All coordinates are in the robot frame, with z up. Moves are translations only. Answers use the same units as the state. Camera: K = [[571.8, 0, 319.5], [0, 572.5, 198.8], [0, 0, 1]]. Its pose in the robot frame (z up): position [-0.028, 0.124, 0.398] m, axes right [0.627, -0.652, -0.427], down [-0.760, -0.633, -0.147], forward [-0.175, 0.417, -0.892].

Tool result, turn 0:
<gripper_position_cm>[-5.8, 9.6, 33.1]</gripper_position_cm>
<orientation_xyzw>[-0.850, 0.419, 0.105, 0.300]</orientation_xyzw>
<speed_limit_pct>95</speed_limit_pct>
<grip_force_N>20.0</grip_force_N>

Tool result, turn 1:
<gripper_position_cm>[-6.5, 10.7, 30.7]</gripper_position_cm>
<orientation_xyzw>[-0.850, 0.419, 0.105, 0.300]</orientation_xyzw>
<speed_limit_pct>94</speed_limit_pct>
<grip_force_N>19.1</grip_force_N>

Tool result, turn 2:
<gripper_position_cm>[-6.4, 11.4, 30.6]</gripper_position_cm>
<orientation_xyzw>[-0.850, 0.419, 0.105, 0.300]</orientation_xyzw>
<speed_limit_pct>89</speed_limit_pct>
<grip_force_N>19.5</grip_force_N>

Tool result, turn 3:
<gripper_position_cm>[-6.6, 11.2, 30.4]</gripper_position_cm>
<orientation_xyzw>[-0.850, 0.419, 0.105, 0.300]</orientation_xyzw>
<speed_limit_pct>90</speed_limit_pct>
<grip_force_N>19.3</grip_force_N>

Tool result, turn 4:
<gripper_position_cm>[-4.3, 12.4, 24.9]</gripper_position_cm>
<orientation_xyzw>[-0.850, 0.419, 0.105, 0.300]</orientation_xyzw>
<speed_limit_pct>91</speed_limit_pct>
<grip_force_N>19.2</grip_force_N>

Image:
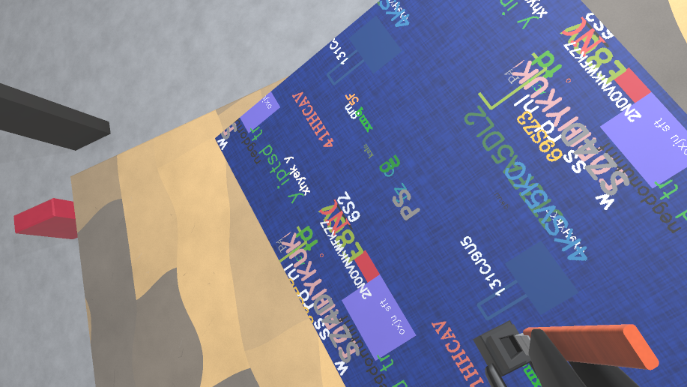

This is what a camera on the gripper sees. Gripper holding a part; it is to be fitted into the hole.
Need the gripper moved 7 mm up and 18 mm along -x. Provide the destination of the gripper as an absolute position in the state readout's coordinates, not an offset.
[-6.1, 12.4, 25.6]
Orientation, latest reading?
[-0.850, 0.419, 0.105, 0.300]
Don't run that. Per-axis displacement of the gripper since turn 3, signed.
[2.3, 1.2, -5.5]
